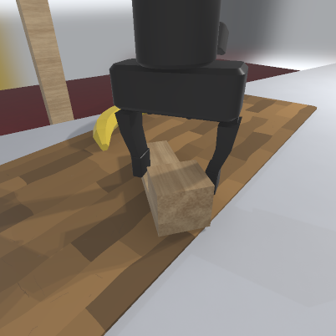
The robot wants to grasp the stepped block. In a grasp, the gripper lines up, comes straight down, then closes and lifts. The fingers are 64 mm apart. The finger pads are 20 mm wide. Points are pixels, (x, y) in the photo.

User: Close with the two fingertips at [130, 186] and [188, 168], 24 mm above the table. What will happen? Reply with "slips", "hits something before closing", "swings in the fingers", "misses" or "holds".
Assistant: slips
